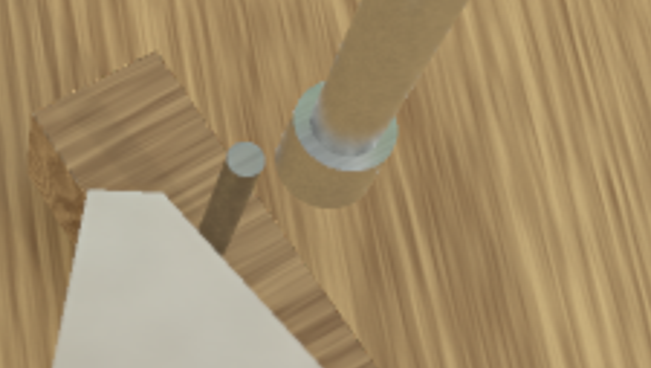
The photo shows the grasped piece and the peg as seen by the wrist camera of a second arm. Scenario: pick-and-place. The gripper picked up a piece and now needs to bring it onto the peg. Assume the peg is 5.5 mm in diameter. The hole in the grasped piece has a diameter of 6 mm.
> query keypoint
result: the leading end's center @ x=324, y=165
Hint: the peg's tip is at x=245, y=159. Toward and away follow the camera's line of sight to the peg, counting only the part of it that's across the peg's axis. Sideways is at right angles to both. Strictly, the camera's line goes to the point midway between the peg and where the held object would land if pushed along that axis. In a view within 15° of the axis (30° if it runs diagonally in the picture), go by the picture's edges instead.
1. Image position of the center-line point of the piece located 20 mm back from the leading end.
x=368, y=82

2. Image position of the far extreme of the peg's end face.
x=253, y=143

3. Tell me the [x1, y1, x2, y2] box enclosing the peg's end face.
[226, 141, 265, 176]

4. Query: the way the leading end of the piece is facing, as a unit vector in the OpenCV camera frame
[-0.07, 0.37, 0.92]

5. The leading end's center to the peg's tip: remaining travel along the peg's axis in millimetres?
14.2 mm

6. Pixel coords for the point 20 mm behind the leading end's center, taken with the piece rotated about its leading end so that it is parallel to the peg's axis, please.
x=365, y=88

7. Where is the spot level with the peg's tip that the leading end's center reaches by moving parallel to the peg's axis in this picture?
x=299, y=210

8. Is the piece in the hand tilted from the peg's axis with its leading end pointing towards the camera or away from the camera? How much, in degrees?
3° towards

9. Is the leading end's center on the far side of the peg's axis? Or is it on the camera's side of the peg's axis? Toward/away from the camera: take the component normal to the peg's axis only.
Camera's side

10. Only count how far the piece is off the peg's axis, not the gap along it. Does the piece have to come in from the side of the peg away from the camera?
No
